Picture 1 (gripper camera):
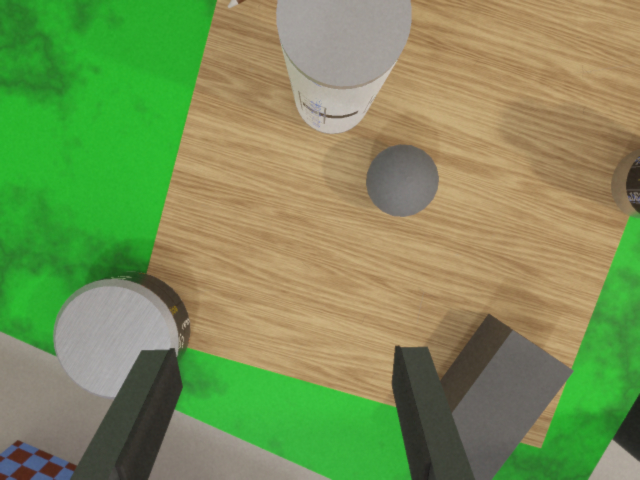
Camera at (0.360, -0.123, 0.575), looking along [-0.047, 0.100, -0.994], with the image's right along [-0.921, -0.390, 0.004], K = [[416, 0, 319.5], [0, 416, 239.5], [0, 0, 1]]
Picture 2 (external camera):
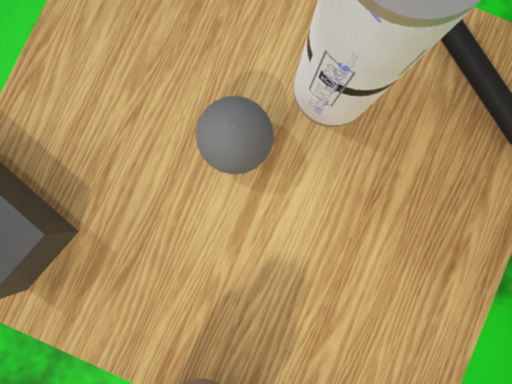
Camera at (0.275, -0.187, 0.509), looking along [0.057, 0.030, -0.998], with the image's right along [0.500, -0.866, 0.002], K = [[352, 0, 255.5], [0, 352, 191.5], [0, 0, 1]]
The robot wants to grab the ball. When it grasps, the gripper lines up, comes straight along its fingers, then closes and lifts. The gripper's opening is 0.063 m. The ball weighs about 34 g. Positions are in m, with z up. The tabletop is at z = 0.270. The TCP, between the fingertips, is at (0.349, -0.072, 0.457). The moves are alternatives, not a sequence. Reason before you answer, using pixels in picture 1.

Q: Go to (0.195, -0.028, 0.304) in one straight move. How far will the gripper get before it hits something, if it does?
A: Path of the gripper's tip: (286, 366) to (484, 415)
Height above the table: 0.187 m to 0.034 m
After 0.210 m, a finger hits the block at (525, 421).
Answer: About 0.210 m

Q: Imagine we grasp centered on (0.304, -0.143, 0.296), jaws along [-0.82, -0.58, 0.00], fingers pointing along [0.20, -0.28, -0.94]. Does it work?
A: Open fingertips: (360, 207) and (452, 187)
Their height above the table: 0.026 m
Way in: clear.
The fingers overlap it by 0.018 m from their tips.
Width at the pads: 0.045 m
Once gripped, the pads press on it about 20° from head-on.
Weight: about 34 g
Center of mass: (401, 181)
The pads can hold that.
Answer: Yes.
